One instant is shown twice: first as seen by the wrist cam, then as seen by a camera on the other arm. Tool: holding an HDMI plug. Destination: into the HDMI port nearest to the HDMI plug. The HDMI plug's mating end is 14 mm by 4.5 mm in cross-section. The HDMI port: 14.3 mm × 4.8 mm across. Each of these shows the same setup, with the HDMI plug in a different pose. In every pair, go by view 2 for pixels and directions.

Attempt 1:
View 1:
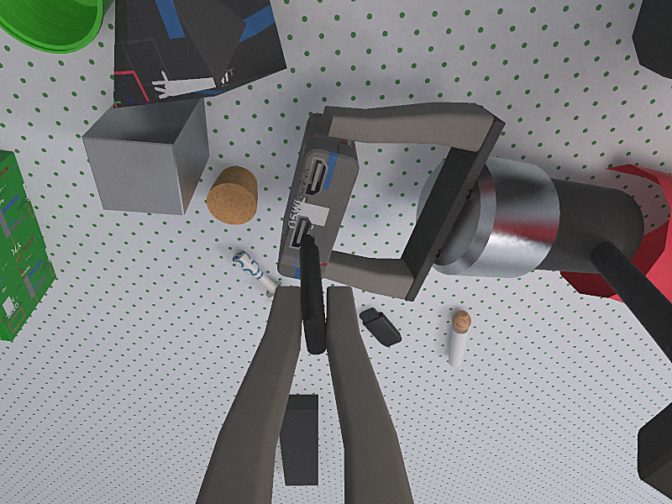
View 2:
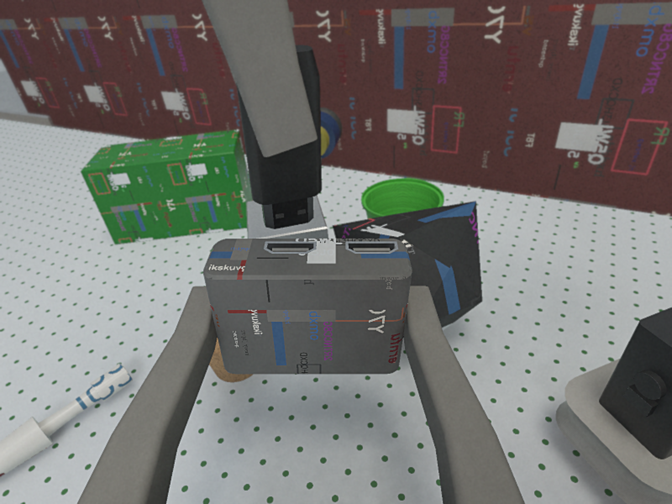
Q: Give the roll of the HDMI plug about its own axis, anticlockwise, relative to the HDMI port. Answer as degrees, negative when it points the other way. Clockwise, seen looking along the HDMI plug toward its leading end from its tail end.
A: +19
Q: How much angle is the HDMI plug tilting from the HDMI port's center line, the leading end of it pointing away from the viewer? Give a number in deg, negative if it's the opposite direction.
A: +3
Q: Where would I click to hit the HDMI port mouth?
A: [290, 247]

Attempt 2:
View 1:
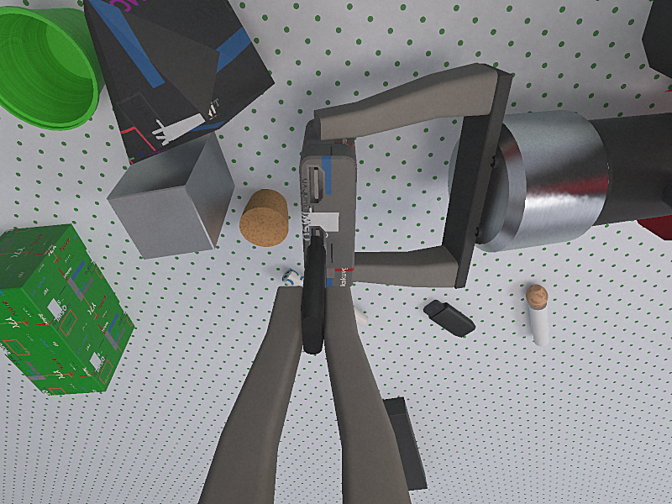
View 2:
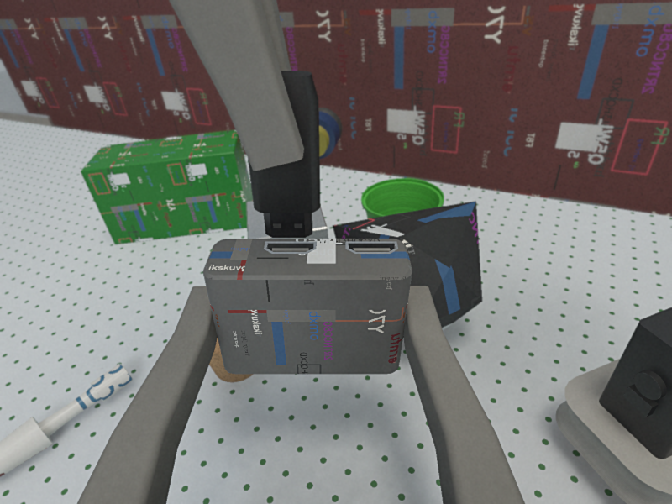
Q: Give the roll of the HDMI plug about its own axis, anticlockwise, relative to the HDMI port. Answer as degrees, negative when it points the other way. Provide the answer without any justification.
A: 0
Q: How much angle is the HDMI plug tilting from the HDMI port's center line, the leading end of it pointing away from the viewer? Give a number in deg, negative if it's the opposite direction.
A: 0
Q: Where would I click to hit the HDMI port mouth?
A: [290, 247]

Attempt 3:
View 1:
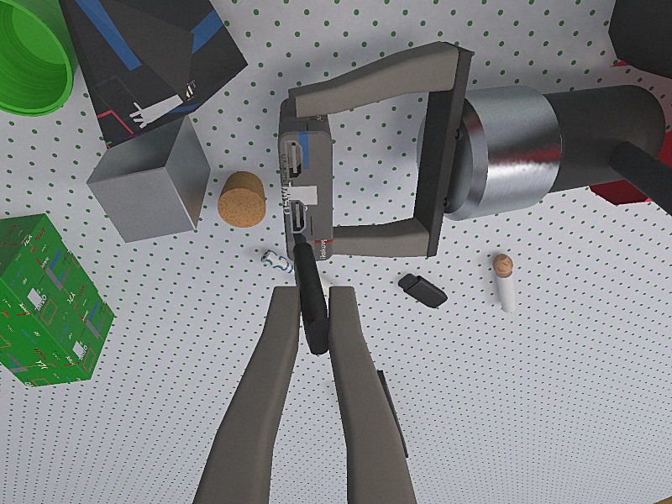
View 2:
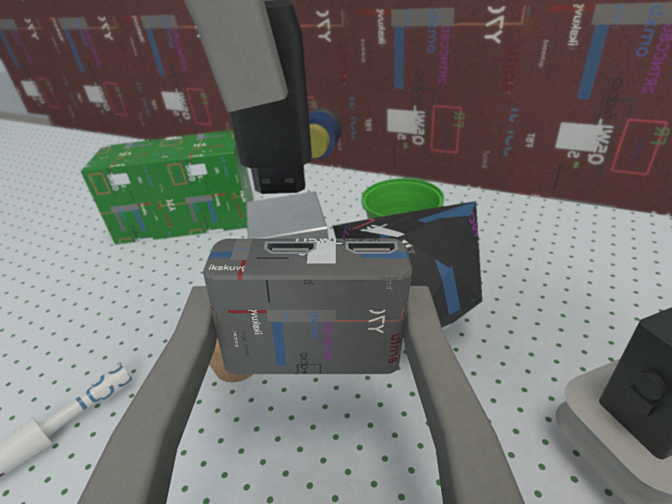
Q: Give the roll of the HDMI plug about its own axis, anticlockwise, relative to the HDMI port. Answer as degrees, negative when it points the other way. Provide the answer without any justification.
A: 0
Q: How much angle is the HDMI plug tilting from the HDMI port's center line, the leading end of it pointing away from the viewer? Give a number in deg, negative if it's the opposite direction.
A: +6
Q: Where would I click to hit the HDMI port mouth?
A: [290, 247]

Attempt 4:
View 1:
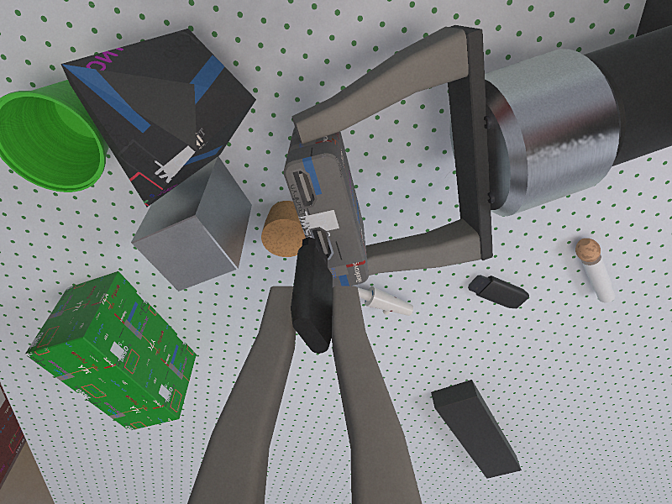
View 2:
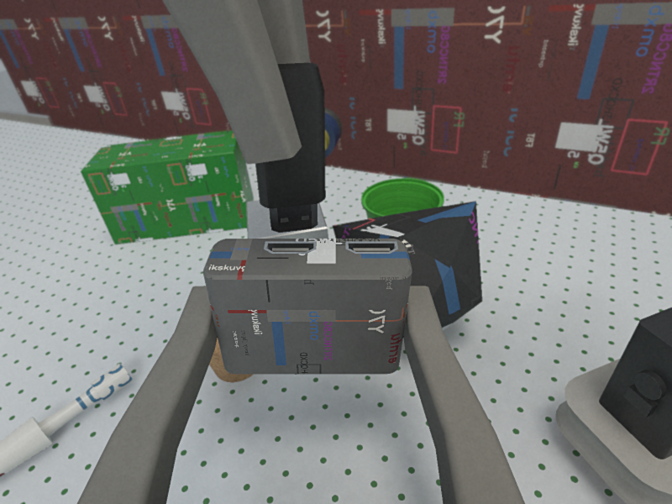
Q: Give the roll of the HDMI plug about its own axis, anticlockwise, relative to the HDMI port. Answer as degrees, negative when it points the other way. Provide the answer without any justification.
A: +12
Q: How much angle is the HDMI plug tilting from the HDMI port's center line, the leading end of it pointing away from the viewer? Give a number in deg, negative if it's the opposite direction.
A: 0
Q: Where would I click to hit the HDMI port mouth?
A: [290, 247]

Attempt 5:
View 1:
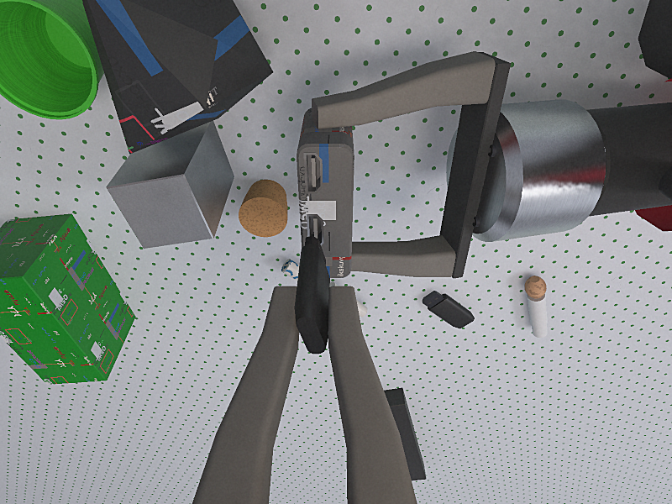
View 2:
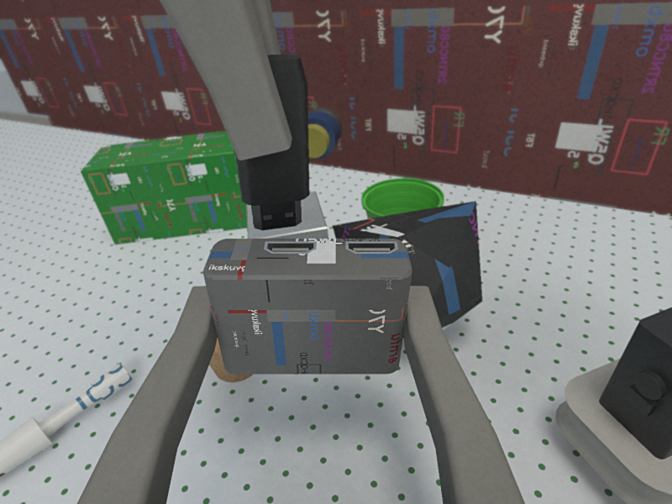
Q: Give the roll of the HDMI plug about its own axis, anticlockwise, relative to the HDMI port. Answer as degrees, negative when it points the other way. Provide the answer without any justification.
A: +15
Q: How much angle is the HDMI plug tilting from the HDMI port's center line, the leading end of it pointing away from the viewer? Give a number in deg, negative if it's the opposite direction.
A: 0
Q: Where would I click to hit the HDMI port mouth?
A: [290, 247]

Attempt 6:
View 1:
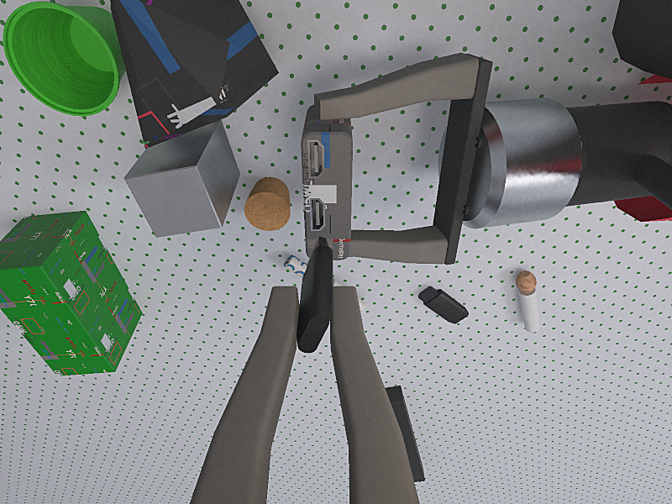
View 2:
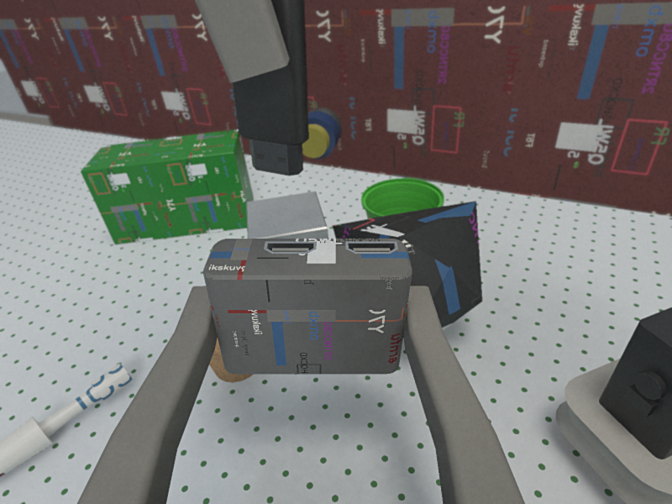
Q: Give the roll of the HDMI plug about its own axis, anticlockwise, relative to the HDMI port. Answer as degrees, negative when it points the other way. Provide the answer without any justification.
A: -22
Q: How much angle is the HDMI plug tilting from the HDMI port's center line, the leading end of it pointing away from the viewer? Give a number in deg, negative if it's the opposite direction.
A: 0
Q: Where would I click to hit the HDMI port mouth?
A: [290, 247]
